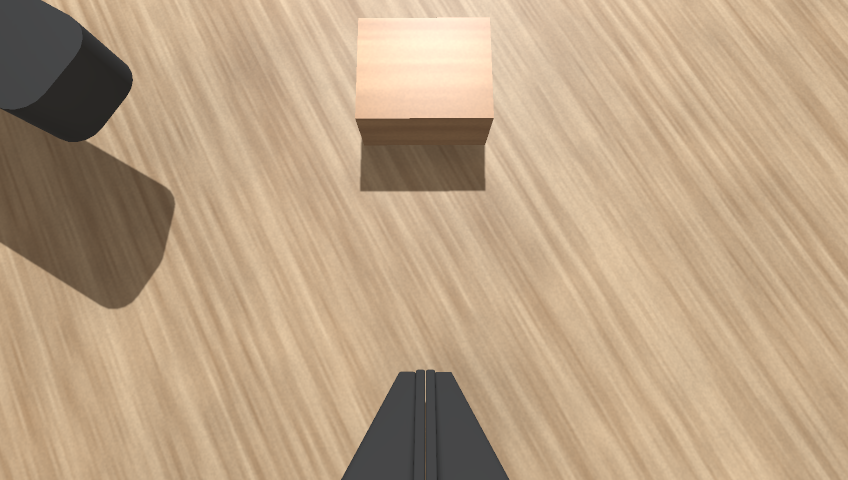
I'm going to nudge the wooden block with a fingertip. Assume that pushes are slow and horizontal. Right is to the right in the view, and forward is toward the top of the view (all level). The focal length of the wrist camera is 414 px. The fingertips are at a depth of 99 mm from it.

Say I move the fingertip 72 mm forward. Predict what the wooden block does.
It slides along with almost no turn.
